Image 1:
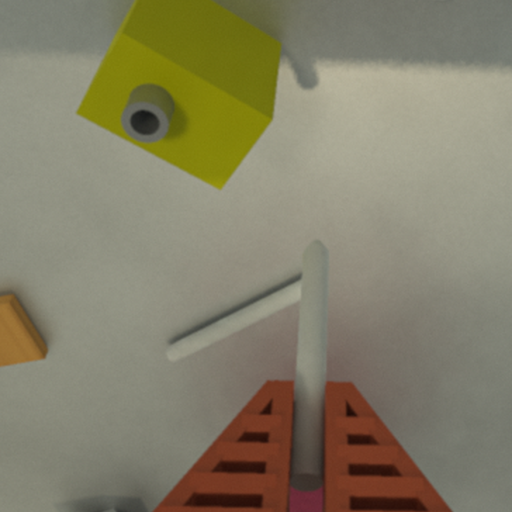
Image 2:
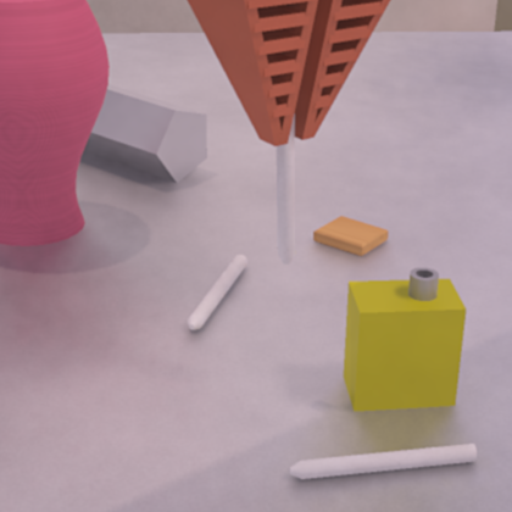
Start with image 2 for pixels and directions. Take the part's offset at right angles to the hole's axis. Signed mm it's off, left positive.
36.1 mm
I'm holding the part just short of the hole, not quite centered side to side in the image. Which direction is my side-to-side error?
Leftward.
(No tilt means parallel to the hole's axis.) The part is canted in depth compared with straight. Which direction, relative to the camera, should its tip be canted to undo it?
Away from the camera
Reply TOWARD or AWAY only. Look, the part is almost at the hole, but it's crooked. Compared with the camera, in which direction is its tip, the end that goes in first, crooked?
TOWARD
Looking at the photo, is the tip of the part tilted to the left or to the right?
To the right.
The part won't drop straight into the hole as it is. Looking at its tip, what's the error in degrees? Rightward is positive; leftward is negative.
+2.2°
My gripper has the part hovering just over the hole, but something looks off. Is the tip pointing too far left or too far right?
Too far right.
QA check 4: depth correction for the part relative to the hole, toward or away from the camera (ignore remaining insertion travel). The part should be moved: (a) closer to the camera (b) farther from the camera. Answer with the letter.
b
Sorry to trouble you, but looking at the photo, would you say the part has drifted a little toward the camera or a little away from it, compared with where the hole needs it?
toward
